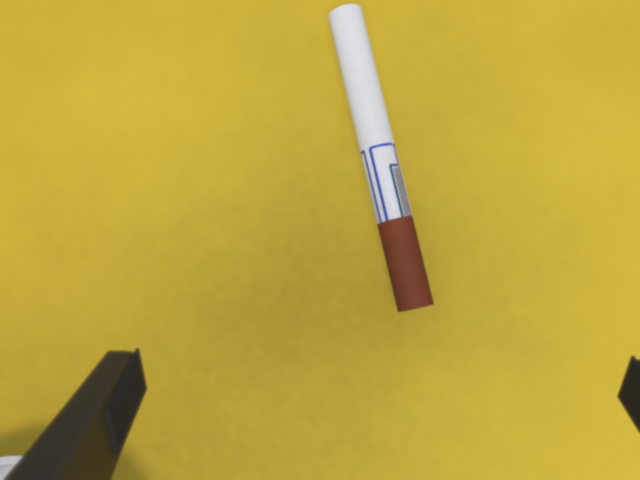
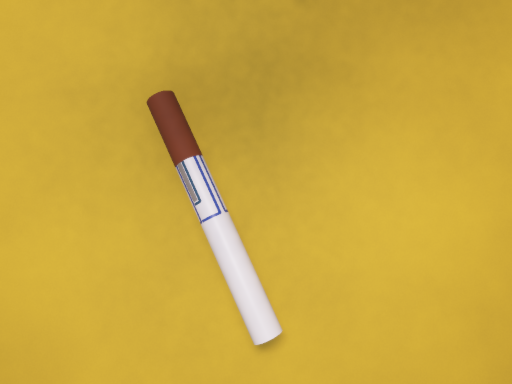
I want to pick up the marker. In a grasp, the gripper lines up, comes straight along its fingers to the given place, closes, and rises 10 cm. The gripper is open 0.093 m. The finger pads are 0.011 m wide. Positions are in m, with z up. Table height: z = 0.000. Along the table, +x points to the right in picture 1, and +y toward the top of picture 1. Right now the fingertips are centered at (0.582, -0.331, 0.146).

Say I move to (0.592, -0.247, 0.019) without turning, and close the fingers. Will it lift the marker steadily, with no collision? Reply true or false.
false

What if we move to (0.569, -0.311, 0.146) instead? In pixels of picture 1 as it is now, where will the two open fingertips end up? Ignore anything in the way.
(83, 266) and (551, 272)

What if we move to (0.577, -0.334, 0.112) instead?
(167, 366) and (534, 372)

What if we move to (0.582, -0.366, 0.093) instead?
(201, 472) and (532, 479)
